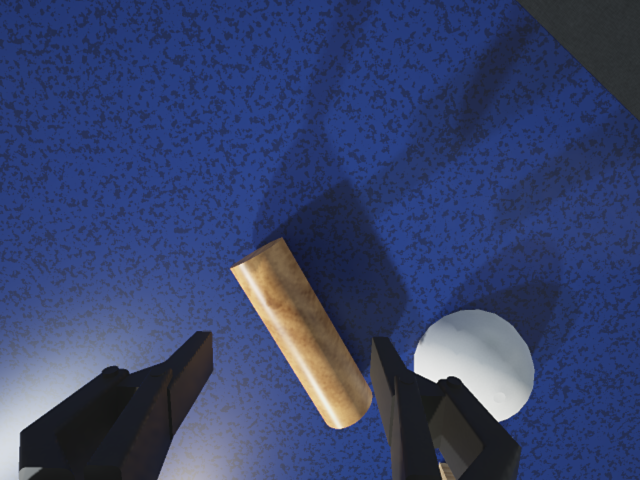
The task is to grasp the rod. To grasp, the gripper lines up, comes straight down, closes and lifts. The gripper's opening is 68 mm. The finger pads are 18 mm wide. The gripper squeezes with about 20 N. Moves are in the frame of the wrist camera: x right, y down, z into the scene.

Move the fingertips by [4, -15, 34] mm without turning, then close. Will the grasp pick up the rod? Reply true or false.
true

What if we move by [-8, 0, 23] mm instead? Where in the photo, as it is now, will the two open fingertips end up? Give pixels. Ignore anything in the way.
[212, 334] and [346, 339]
